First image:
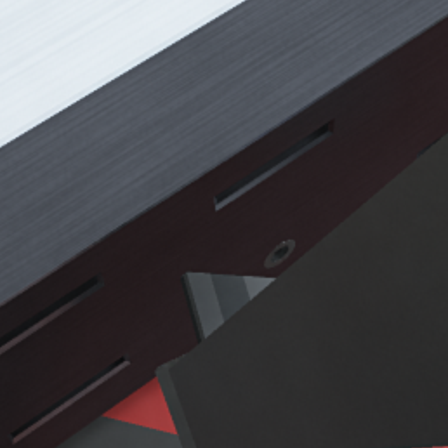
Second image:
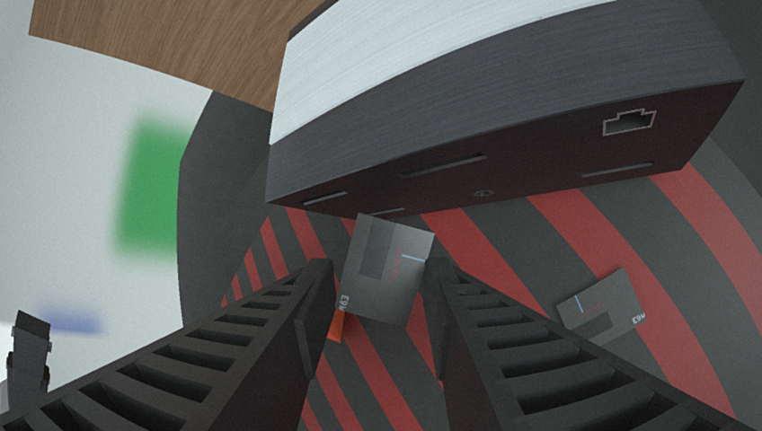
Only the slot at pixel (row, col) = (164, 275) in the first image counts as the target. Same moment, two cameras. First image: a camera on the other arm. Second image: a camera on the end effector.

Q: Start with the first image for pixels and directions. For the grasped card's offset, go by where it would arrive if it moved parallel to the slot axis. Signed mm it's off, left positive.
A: 18 mm
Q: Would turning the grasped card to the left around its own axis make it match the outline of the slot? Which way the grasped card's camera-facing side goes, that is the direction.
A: yes
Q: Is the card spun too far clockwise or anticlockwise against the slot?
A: clockwise
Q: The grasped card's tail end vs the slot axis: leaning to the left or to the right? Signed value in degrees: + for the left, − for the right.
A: 21
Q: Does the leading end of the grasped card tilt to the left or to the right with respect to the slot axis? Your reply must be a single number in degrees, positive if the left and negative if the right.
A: -21
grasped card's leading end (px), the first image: (239, 278)
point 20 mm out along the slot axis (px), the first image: (345, 241)
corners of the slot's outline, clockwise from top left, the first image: (217, 197), (331, 122), (330, 133), (218, 207)
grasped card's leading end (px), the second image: (396, 222)
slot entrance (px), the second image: (438, 166)
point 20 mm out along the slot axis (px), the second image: (442, 240)
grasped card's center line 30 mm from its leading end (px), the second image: (371, 312)
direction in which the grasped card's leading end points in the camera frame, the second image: [0.26, -0.96, -0.06]
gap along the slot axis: 13 mm
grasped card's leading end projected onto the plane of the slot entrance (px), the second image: (395, 182)
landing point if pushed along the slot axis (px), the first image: (197, 228)
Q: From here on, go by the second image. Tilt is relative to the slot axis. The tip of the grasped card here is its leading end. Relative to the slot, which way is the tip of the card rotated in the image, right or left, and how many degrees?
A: Right, 17 degrees
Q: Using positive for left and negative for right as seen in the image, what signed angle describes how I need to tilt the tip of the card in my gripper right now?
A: 17°
